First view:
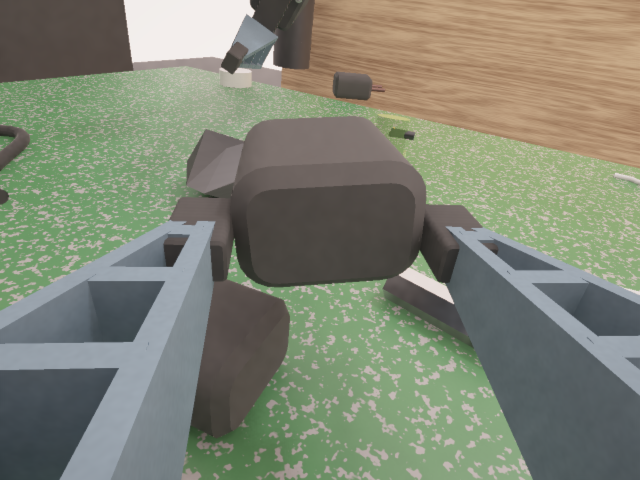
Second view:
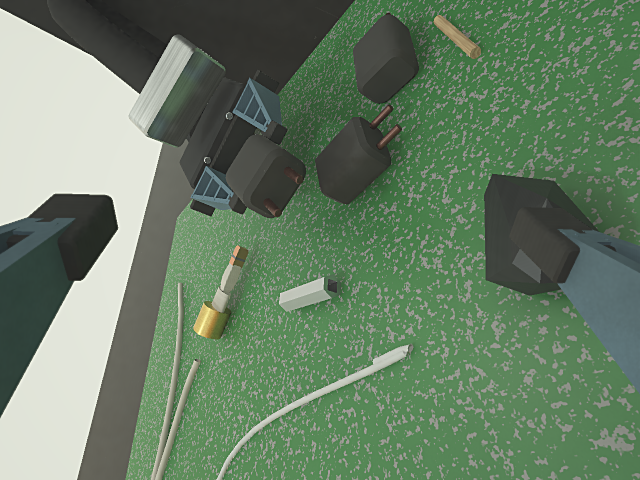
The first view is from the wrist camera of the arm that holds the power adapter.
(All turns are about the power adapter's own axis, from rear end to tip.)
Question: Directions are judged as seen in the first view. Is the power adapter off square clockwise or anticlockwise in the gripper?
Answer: Anticlockwise
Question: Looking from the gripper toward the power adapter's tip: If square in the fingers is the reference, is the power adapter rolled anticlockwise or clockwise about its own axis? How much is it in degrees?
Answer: 5° anticlockwise
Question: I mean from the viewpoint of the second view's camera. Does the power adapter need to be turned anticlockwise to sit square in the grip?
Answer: Yes
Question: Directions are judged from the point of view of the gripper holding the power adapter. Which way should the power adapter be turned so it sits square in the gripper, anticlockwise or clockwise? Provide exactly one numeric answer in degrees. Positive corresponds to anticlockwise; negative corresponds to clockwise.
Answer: -5
